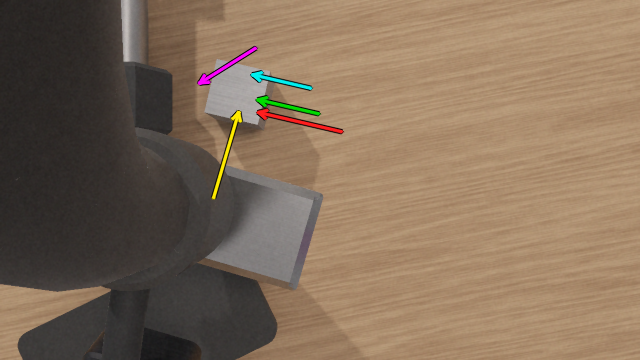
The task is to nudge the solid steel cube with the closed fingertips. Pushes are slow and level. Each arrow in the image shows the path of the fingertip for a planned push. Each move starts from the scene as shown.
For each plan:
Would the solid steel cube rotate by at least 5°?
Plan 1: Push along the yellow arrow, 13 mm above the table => No.
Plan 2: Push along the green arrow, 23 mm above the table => No.
